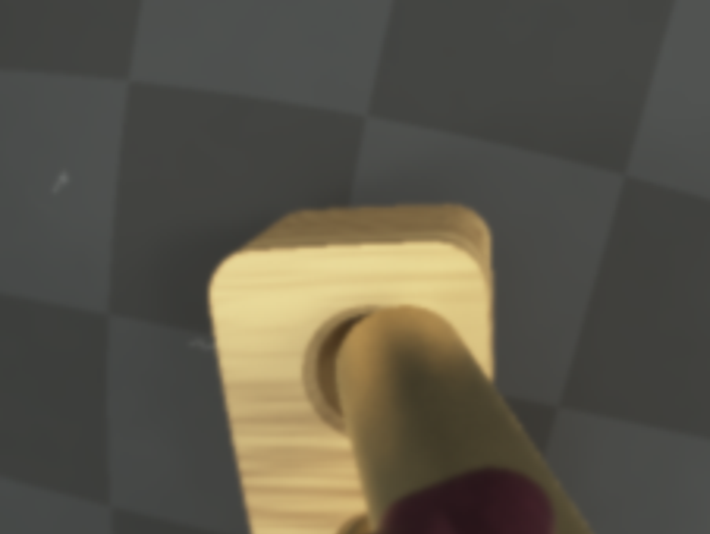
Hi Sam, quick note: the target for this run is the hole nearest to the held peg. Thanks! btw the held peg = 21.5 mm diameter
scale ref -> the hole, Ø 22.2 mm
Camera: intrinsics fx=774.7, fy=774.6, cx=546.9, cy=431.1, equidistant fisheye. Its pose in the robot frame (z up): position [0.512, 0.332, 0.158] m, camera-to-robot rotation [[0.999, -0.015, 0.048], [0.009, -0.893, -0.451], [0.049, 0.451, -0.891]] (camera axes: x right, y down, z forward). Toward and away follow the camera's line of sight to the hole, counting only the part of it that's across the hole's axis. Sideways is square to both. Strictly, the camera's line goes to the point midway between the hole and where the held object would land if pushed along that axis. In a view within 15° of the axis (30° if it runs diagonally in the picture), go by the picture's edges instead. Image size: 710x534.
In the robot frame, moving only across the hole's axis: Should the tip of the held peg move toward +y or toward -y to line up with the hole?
-y
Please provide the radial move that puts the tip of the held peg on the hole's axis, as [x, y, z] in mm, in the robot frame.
[-6.0, -4.6, 0.0]
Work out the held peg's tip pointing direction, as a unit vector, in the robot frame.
[-0.28, 0.03, -0.96]
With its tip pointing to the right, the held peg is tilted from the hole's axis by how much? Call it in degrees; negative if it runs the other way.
-15.7
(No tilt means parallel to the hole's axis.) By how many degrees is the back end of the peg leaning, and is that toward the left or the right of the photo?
15.7°, toward the right.
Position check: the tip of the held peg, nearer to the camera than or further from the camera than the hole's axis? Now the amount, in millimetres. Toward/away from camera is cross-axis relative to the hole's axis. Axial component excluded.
6.6 mm nearer
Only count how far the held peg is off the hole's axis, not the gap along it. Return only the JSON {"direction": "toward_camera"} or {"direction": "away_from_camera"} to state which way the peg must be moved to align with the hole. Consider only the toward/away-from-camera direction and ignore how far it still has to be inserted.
{"direction": "away_from_camera"}
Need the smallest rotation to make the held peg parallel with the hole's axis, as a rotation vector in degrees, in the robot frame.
[-2, -16, 0]
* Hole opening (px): (375,377)
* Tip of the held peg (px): (401,369)
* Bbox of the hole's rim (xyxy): [313, 316, 438, 434]
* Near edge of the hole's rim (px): (395,320)
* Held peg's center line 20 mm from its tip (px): (425,424)
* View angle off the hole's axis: 24.6 degrees
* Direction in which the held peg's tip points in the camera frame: [-0.33, -0.45, 0.83]
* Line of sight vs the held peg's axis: 24.7 degrees
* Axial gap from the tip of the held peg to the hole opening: 7.9 mm
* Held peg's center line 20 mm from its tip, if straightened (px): (384,424)
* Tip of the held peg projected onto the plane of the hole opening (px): (407,351)
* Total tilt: 16.5 degrees
